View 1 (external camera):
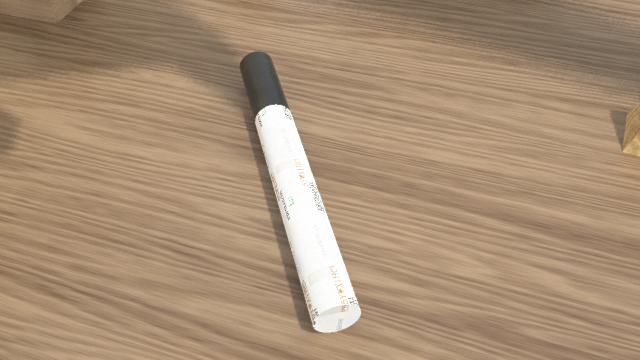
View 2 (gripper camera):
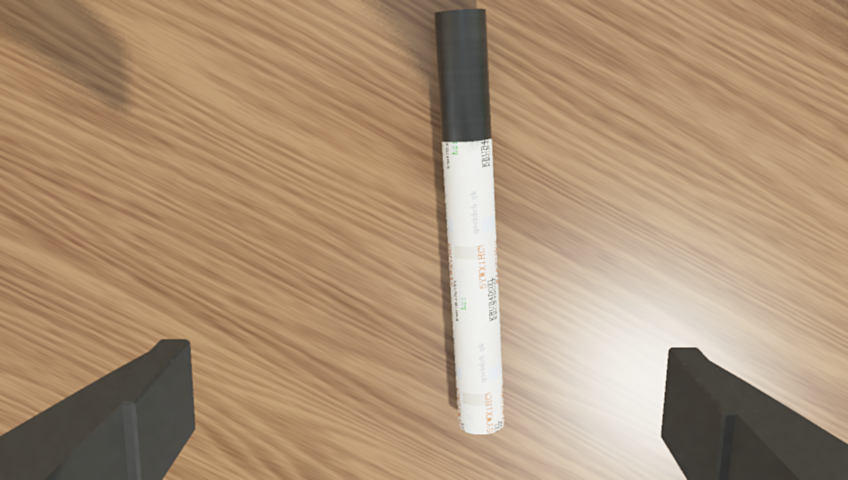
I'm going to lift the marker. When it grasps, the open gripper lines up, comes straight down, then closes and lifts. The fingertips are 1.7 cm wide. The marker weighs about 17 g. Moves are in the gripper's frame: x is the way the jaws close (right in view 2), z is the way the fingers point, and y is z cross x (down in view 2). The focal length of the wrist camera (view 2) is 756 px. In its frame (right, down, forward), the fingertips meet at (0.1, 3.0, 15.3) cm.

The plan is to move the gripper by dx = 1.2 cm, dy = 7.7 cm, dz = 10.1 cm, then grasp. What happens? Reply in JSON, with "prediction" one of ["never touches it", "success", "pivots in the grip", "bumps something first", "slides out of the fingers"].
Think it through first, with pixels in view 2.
Open fingertips: (328, 471) and (595, 475)
Their height above the table: 1.1 cm
Way in: clear.
Between the pads: nothing. They close 0.9 cm to the side of it.
Answer: {"prediction": "never touches it"}
